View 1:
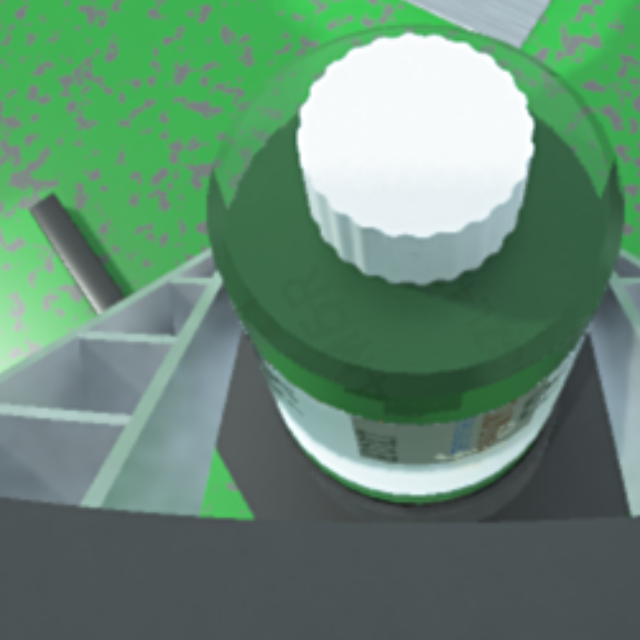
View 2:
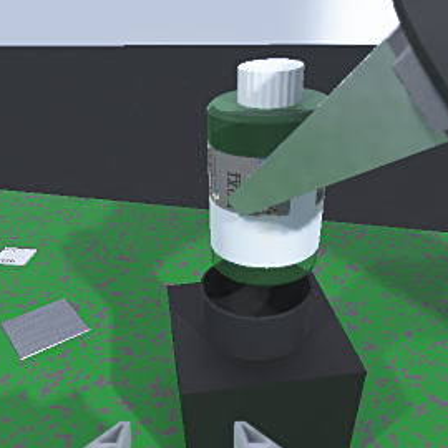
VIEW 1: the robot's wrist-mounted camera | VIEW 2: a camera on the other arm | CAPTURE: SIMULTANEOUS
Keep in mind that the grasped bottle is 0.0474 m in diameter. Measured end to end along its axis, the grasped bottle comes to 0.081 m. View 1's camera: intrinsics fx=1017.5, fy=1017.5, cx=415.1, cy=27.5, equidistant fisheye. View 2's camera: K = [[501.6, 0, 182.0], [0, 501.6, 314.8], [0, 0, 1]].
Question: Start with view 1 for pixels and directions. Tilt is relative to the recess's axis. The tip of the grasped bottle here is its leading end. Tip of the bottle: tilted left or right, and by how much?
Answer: Left by 3°
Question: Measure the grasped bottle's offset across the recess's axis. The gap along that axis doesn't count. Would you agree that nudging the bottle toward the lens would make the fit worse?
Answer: Yes
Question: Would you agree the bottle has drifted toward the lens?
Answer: Yes
